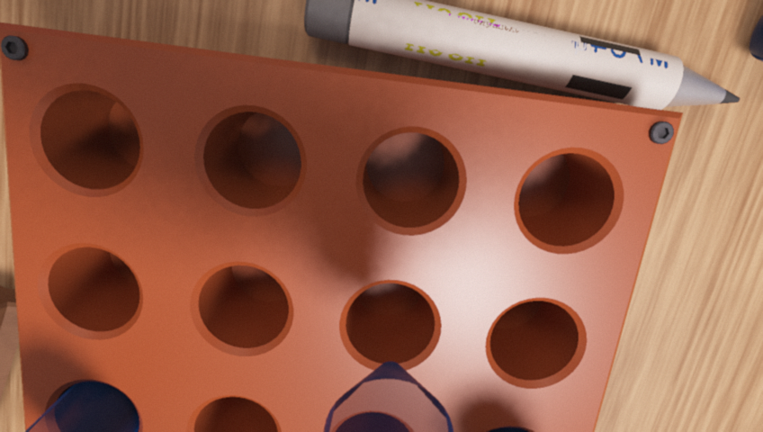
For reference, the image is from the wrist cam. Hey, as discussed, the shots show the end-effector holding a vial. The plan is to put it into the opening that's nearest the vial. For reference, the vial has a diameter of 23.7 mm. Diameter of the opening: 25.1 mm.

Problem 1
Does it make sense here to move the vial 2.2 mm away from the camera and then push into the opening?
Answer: No. Tilt the vial's back end 2° right, pivoting on its leading end. Then make that move, and push it straight in.
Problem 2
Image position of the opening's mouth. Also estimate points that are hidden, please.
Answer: (390, 327)
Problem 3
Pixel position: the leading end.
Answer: (390, 373)
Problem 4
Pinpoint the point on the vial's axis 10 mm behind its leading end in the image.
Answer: (389, 400)
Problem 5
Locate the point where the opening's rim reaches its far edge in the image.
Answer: (391, 367)
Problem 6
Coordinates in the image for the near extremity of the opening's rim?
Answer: (388, 285)
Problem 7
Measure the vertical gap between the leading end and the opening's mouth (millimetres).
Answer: 25.7
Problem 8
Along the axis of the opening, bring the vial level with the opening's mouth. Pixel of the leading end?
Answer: (388, 320)
